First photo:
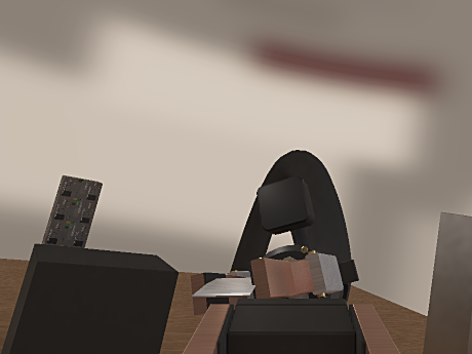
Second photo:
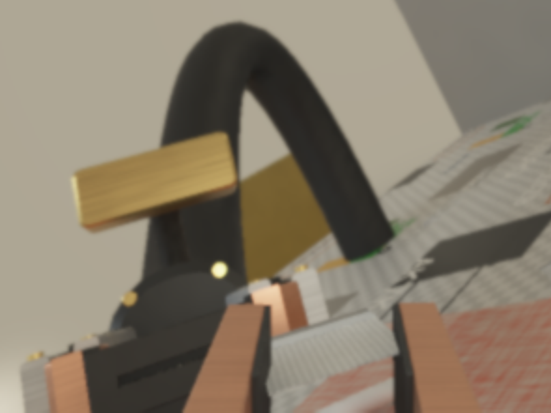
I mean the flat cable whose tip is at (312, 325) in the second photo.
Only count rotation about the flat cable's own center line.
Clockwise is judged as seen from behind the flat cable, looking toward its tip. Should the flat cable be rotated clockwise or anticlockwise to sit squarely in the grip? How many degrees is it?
Clockwise, 14 degrees
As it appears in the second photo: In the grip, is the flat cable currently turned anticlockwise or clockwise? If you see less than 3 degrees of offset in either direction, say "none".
Anticlockwise
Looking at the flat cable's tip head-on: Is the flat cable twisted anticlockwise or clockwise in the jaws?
Clockwise
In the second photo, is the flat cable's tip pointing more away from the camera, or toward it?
Away
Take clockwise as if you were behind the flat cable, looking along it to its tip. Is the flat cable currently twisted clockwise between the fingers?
No
